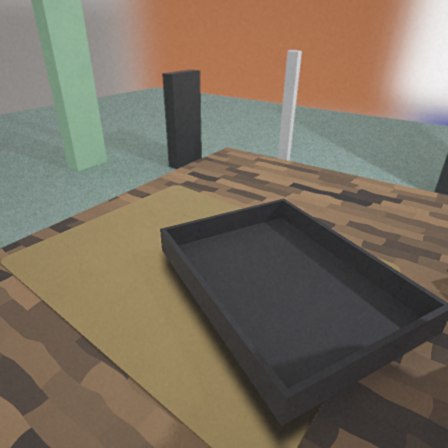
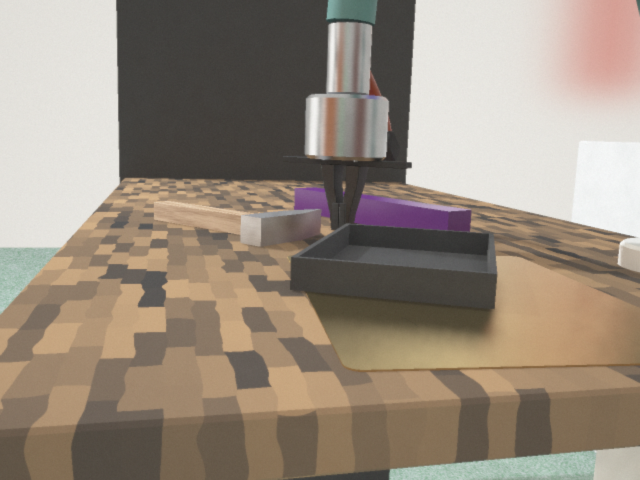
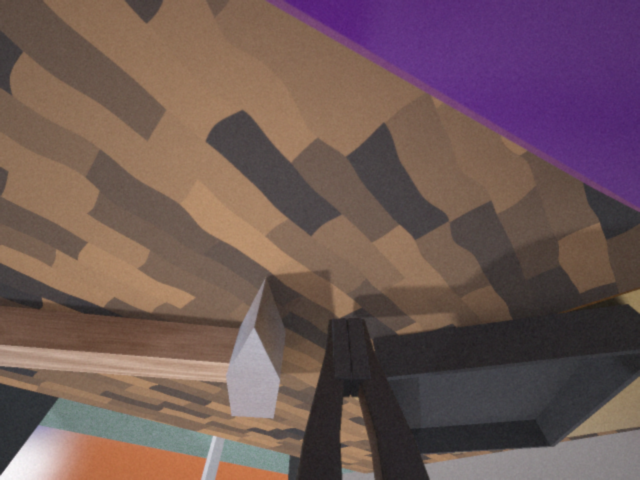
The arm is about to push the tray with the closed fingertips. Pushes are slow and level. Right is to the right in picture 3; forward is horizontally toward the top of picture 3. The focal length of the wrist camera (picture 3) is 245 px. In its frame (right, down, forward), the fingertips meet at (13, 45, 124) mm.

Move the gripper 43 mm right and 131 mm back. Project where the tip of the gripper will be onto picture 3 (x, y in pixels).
(387, 417)

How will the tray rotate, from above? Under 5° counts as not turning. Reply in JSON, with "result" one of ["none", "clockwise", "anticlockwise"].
{"result": "none"}
